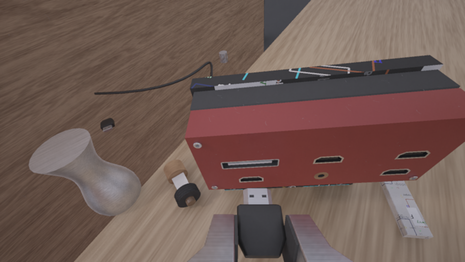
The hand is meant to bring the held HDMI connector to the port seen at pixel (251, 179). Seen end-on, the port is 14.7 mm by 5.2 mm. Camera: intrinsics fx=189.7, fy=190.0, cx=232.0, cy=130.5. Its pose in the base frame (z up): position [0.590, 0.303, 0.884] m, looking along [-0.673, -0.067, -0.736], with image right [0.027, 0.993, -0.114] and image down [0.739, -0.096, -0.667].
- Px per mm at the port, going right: 1.5
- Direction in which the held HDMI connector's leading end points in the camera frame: [0.01, -0.74, 0.67]
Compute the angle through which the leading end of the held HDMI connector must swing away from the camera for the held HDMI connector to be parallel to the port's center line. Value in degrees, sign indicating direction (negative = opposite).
0
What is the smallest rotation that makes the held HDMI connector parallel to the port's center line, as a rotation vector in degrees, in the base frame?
[0, 0, 0]
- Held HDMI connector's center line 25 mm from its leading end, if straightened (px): (261, 245)
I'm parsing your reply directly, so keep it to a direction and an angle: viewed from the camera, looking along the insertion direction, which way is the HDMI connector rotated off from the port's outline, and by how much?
clockwise 7°
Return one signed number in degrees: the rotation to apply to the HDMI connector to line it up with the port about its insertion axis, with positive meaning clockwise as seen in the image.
-7
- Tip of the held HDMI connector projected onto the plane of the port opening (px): (254, 158)
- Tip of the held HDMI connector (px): (256, 189)
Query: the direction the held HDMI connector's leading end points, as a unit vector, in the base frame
[-1.00, 0.03, 0.00]
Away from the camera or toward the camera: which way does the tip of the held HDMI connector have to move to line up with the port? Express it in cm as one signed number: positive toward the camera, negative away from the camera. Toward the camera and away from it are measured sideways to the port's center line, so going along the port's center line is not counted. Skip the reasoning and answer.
-2.5
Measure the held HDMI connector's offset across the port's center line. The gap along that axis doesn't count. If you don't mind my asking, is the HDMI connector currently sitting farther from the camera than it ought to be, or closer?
closer
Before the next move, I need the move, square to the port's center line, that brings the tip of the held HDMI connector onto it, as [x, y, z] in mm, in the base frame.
[-0.1, -2.8, -24.5]
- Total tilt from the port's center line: 0°
